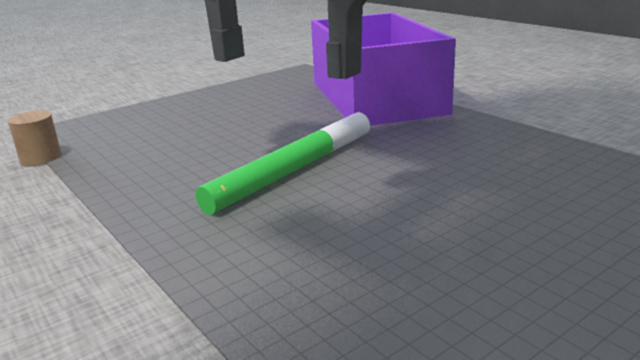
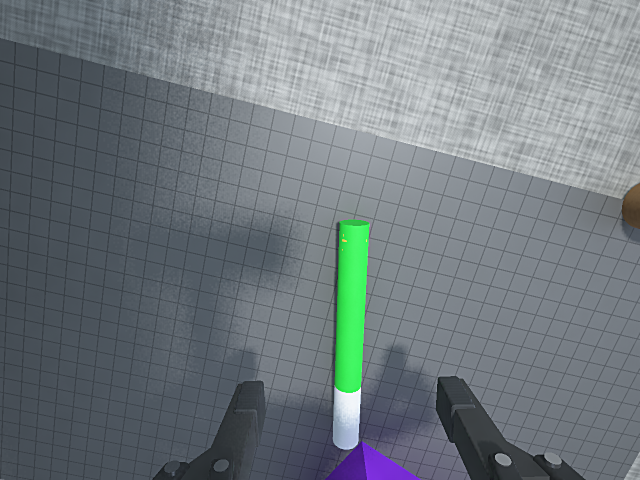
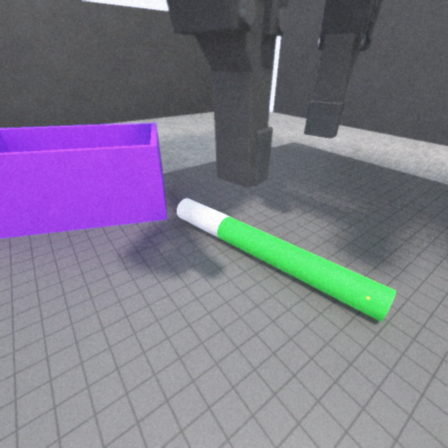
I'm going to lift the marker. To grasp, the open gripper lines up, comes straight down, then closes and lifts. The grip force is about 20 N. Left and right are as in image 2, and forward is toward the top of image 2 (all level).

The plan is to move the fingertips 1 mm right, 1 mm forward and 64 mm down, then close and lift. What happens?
It's held firmly, and lifts cleanly.
